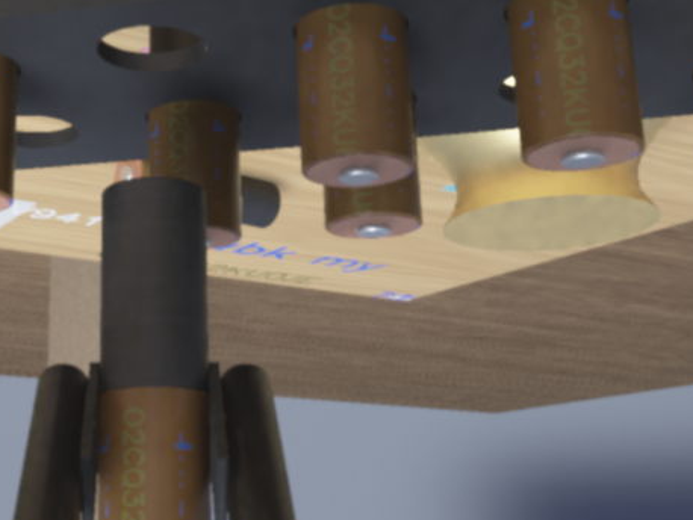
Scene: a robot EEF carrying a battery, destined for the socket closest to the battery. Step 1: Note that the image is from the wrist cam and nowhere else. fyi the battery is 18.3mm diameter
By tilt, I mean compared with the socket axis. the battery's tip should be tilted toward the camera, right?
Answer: yes
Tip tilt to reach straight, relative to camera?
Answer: 2° toward the camera.
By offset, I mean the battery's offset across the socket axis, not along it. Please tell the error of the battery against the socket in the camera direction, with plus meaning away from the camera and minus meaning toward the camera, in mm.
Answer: +8 mm
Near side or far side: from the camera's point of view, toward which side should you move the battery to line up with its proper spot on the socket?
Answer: Near side
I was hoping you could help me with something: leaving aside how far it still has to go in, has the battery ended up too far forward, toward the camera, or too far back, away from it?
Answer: back
